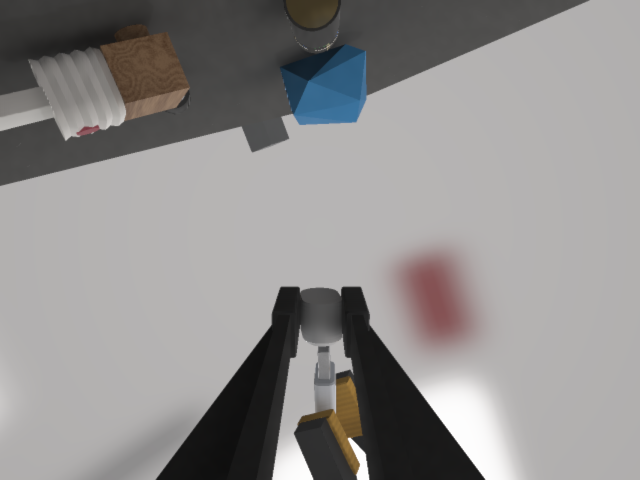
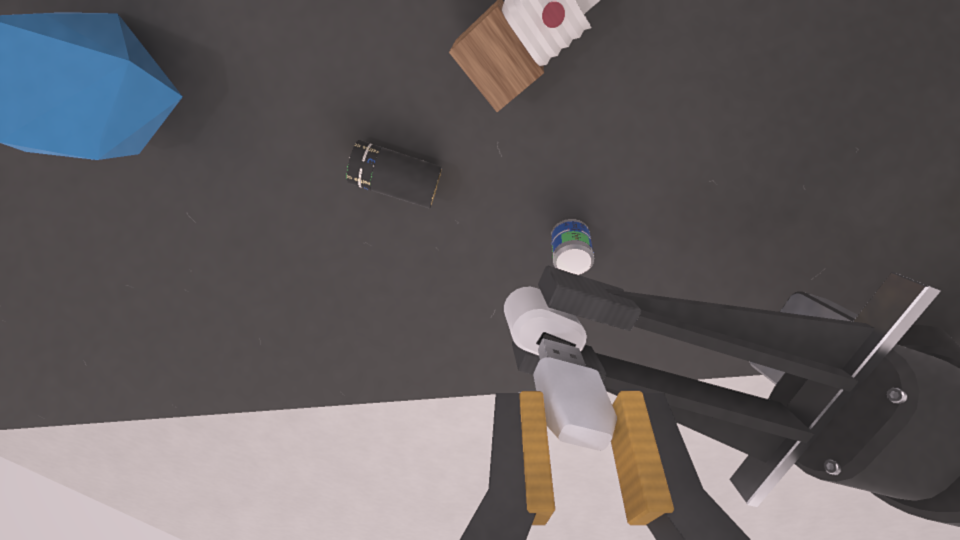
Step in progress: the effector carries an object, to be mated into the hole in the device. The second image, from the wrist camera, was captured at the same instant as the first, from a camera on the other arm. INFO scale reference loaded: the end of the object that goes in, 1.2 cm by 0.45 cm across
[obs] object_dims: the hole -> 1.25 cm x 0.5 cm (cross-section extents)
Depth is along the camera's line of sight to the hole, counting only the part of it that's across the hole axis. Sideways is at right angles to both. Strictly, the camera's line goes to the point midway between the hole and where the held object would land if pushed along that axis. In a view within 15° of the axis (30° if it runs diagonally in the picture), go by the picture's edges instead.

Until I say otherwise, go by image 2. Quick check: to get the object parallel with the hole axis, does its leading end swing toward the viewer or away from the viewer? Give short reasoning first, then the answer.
If it were straight, the object would be seen about 39° from end-on
It's seen about 36° from end-on
Its rear end leans 39 - 36 = 3° toward the viewer, so its leading end points away from the viewer
Answer: toward
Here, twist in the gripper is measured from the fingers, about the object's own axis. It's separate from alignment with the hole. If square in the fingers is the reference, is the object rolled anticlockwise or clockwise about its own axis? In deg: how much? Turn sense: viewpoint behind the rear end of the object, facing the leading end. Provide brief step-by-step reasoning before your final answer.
Across its leading end, its midline runs from (540, 343) to (576, 353)
Square in the fingers, that would run from (538, 348) to (578, 348)
So it's rolled about 17° clockwise
Answer: clockwise, 17°
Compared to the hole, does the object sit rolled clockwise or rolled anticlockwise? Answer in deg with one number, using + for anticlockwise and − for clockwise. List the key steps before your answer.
Across its leading end, its midline runs from (540, 343) to (576, 353)
Matched to the hole, that would run from (541, 341) to (575, 356)
So it's rolled about 10° anticlockwise
Answer: 10
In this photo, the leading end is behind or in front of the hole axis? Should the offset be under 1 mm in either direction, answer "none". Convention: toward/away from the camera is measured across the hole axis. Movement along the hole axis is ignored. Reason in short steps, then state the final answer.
Image 2: leading end at (558, 348), hole at (556, 344)
Image 1: leading end at (323, 344), hole at (324, 338)
Let g be the gap along the axis, d the offset away from image 2's camera, and s the offset to the right in image 2
s ≈ 0.0 mm
In image 2 it looks 1.5 mm out along the axis: 0.62 g + 0.78 d = 1.5
In image 1 it looks 2.4 mm out along the axis: 0.94 g + 0.25 d + 0.25 s = 2.4
Solving: g = 2.6 mm, d = -0.1 mm
Answer: none
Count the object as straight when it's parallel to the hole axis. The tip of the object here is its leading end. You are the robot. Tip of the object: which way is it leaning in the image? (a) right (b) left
a
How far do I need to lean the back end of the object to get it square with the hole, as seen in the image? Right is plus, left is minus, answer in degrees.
5°
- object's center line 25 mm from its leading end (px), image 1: (325, 400)
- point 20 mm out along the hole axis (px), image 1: (324, 386)
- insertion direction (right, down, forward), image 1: [-0.01, -0.99, -0.12]
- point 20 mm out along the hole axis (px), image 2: (577, 387)
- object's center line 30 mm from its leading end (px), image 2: (580, 422)
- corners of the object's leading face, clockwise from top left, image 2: (542, 337), (579, 347), (573, 359), (537, 349)
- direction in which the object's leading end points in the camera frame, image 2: [0.00, -0.41, 0.91]
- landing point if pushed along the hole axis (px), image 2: (555, 343)
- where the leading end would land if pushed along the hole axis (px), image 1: (323, 338)
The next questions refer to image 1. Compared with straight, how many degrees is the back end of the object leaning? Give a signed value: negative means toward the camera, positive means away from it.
+6°
